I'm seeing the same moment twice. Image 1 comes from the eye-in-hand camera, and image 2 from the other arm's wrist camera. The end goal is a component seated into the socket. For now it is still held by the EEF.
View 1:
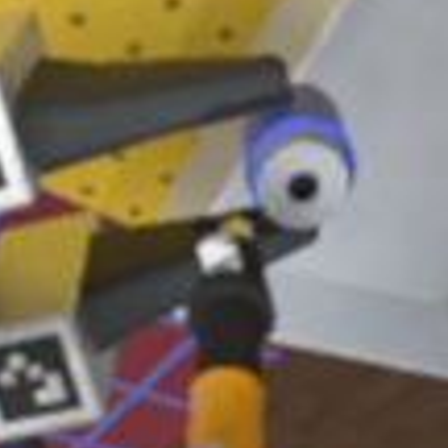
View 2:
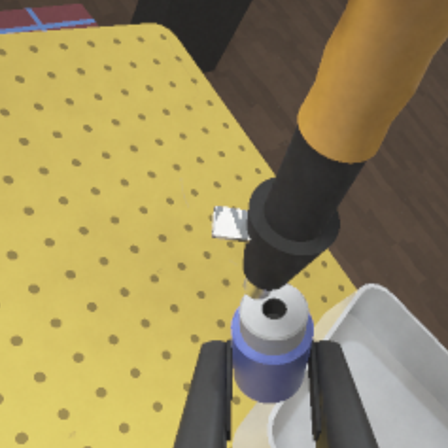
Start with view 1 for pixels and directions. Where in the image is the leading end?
(235, 231)

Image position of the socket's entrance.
(303, 187)

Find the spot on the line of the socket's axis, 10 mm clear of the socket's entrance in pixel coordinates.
(308, 214)

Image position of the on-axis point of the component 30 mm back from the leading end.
(225, 413)

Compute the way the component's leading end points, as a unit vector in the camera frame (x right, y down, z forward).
[0.08, -0.71, 0.70]

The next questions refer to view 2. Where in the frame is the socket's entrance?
(274, 308)

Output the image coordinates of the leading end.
(256, 287)

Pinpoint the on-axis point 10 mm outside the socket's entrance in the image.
(277, 273)

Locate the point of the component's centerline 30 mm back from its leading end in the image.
(352, 104)

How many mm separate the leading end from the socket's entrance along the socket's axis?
18.5 mm

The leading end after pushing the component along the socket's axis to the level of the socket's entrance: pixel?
(254, 354)

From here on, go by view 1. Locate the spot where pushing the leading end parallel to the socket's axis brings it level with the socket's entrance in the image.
(233, 178)

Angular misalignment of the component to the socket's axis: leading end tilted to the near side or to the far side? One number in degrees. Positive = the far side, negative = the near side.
-13

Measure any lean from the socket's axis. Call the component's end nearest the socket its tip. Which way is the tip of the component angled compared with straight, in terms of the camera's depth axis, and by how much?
Toward the camera, 13°

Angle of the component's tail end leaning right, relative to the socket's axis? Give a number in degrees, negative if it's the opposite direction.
-4

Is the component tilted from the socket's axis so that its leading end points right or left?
Right

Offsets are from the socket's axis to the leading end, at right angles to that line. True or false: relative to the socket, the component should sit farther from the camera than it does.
True

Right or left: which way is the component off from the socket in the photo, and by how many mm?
Left, 8.7 mm

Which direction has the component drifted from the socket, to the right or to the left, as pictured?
It has drifted to the left.
